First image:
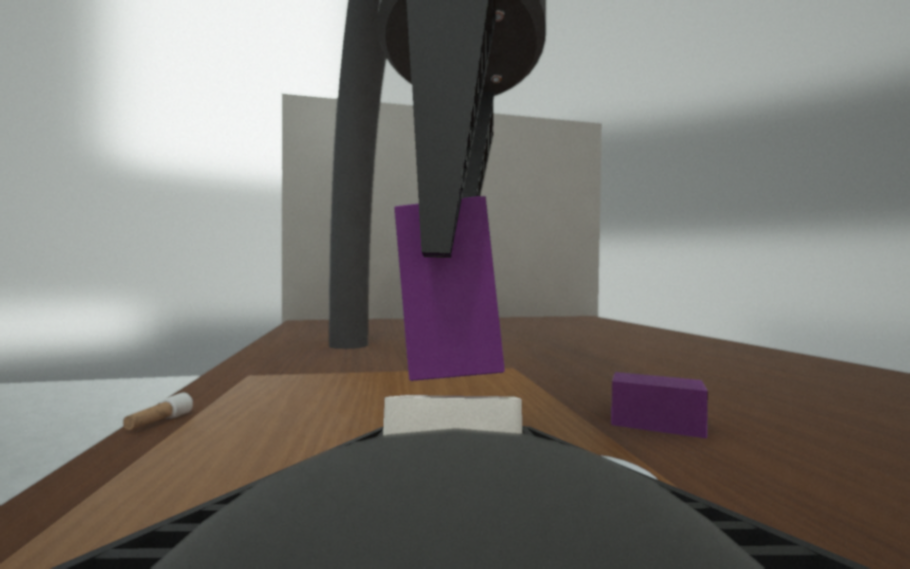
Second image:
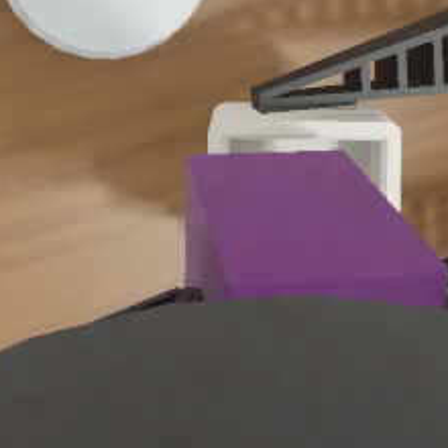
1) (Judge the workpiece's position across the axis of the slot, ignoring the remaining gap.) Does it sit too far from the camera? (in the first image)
Yes.

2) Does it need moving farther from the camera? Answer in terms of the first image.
No.

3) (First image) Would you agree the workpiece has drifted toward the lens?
No

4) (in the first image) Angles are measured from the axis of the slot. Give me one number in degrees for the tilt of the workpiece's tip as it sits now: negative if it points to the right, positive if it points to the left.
-6°

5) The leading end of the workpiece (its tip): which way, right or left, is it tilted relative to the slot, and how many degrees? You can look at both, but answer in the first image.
Right, 6°

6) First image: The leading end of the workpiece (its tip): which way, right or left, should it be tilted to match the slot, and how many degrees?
Left, 6°

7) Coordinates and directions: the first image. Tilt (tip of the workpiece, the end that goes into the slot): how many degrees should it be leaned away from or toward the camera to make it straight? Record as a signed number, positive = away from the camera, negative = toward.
-9°

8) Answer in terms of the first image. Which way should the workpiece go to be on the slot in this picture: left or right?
left

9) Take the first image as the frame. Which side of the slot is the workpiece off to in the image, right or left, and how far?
Right, 1.0 mm
